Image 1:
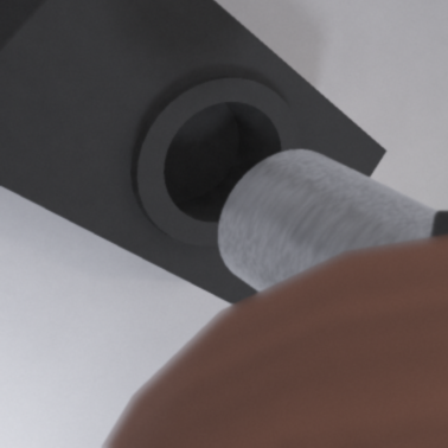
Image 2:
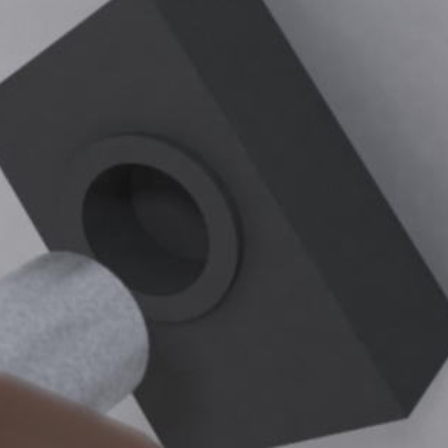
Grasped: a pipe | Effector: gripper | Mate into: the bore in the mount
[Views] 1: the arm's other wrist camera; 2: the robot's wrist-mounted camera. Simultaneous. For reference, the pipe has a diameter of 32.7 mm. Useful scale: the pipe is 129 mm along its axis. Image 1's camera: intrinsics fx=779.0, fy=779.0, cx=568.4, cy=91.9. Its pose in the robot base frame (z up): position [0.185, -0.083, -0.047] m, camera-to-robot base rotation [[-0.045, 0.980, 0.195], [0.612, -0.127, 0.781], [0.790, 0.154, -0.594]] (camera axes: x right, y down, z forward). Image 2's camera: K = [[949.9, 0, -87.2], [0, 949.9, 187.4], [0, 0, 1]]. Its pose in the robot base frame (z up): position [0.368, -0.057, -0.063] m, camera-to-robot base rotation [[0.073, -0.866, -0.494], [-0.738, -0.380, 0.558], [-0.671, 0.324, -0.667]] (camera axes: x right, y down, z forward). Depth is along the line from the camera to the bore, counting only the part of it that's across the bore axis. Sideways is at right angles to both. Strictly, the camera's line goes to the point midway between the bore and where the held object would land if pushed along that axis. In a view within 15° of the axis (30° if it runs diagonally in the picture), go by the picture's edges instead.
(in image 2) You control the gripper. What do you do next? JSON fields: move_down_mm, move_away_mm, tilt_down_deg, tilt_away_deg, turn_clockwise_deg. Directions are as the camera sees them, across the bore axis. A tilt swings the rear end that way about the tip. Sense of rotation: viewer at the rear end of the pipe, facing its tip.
{"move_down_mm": -8.5, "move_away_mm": 6.9, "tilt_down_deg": 2, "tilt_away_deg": 4, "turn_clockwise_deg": 0}
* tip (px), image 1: [285, 216]
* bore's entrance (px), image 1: [226, 162]
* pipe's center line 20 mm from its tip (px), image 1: [337, 247]
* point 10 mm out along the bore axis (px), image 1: [245, 169]
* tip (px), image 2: [74, 329]
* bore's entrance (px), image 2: [142, 230]
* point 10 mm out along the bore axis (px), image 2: [120, 246]
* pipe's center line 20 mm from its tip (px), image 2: [16, 367]
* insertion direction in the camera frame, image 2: [0.67, -0.32, 0.67]
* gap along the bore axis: 45.9 mm
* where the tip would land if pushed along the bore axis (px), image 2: [184, 245]
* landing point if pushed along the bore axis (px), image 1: [187, 174]
